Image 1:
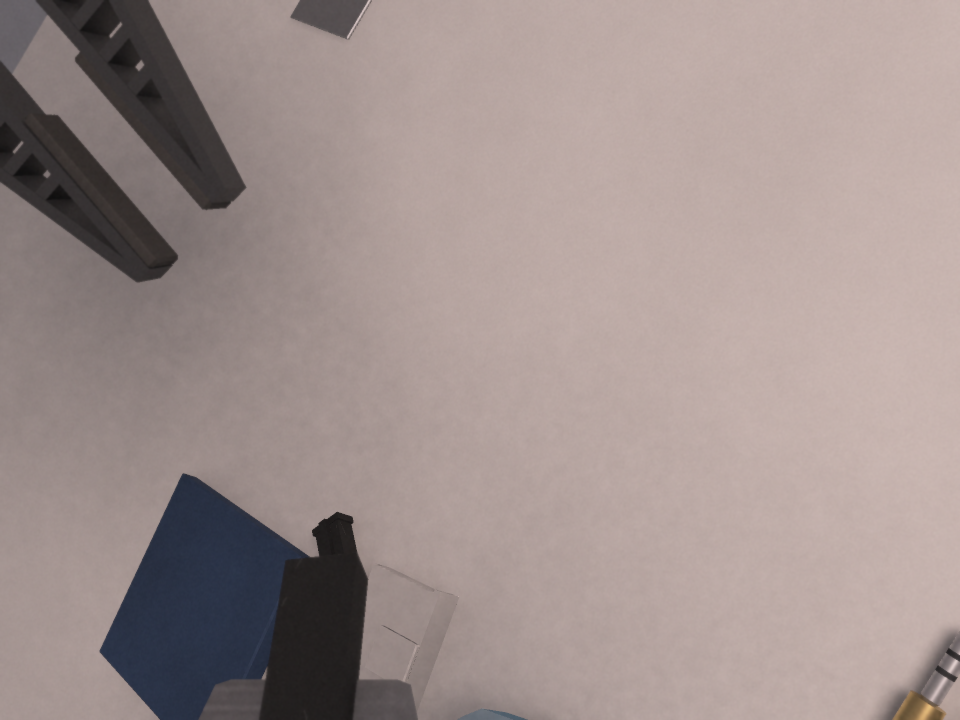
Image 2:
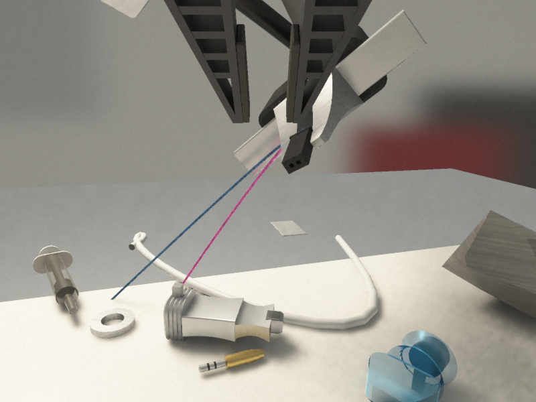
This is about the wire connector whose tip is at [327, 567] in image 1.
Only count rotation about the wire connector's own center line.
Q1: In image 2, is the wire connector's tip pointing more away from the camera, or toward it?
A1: toward

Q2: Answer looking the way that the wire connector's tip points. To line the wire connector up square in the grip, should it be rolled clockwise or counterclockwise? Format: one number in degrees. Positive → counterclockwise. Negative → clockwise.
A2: -10

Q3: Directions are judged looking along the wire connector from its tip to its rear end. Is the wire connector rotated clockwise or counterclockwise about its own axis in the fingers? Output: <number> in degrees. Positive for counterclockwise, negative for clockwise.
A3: -10
